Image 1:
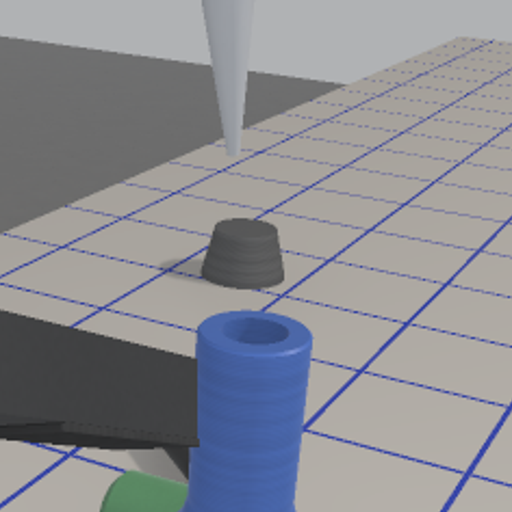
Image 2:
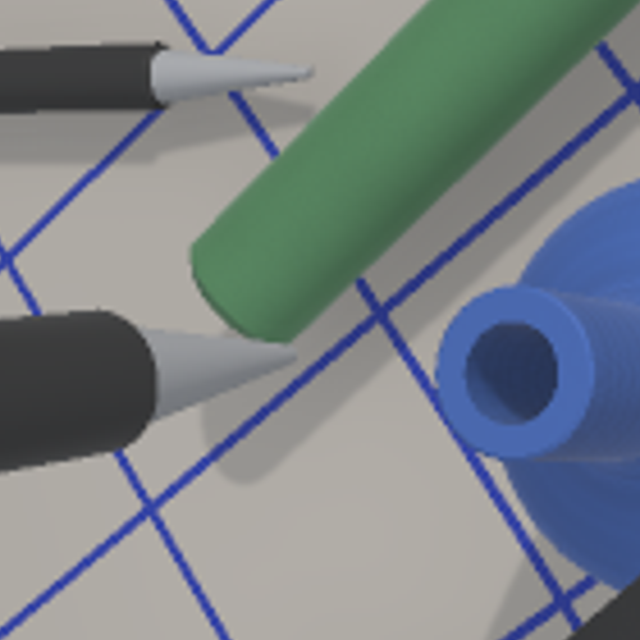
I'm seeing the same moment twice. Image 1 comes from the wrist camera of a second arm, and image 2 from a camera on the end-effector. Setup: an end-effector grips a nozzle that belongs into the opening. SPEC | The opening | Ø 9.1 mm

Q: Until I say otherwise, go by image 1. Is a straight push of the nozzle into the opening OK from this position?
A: Not yet. Tilt the nozzle's back end 5.8 degrees right and 2.8 degrees farther from the camera, pivoting on its tip. Shift the nozzle 5 mm right and 10 mm closer to the camera. Then slide it straight in.

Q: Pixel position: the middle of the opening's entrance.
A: [255, 330]

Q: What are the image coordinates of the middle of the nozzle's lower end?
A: [233, 154]

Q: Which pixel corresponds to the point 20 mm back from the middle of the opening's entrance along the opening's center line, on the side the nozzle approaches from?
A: [267, 178]

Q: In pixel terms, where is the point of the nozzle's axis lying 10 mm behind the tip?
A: [230, 74]

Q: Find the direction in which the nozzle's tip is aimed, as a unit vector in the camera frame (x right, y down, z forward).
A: [0.06, 0.82, 0.56]

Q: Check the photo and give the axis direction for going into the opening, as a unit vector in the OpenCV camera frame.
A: [-0.04, 0.85, 0.53]

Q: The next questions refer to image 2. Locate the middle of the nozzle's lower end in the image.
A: [288, 354]

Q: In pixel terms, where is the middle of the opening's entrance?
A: [511, 373]

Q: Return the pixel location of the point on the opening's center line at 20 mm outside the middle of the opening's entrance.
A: [407, 365]

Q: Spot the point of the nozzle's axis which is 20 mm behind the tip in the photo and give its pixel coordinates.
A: [148, 374]

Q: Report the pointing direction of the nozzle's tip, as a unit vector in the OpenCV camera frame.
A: [0.65, -0.10, 0.75]

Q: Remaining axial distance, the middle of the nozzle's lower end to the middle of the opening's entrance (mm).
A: 20 mm

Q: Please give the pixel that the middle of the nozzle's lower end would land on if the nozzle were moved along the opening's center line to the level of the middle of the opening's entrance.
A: [403, 363]

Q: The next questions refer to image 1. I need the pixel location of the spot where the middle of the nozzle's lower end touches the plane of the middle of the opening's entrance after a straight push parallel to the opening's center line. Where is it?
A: [223, 302]

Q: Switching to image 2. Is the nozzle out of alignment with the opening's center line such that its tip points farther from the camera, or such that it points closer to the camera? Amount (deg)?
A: 0.0 degrees
